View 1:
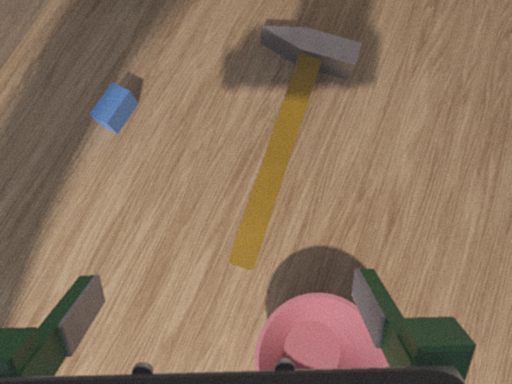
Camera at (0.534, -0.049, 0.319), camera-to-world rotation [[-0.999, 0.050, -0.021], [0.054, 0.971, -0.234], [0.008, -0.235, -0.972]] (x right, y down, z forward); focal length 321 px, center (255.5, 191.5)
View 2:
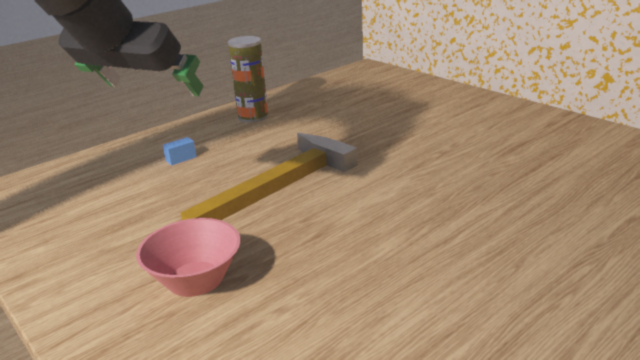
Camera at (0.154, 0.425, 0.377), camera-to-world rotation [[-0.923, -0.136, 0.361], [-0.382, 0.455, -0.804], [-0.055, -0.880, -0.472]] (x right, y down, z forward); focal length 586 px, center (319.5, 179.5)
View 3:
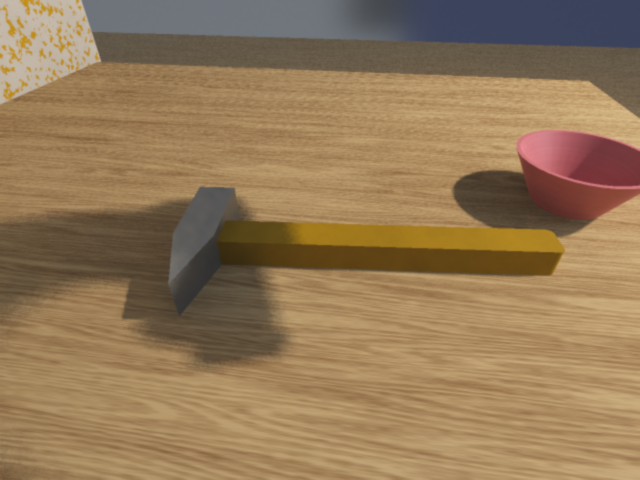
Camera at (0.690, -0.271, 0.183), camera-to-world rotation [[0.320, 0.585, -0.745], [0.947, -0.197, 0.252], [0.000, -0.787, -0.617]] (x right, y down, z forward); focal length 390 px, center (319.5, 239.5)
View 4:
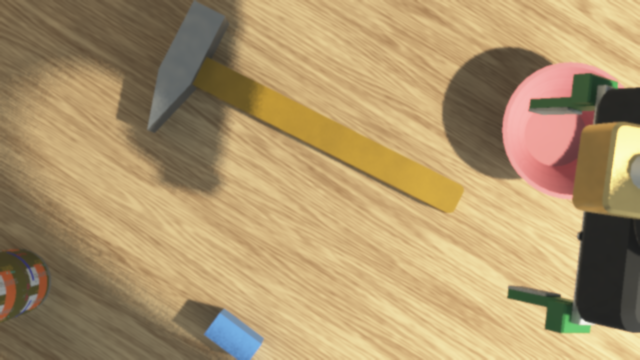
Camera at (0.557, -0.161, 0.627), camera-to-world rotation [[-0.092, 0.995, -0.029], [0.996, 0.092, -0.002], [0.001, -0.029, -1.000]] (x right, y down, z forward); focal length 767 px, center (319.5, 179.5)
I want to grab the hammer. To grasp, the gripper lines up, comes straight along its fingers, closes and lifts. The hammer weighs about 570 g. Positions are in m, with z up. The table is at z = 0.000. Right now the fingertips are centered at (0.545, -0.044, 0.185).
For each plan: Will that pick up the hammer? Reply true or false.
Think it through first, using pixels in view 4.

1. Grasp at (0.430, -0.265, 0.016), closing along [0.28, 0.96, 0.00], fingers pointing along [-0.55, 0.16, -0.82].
Open fingertips: (147, 9) and (263, 54)
Their height above the table: 0.016 m
Way in: clear.
The fingers overlap it by 0.019 m from their tips.
Width at the pads: 0.029 m
Once gripped, the pads press on it head-on.
Weight: about 570 g
Center of mass: (205, 69)
The pads can hold that.
Answer: true
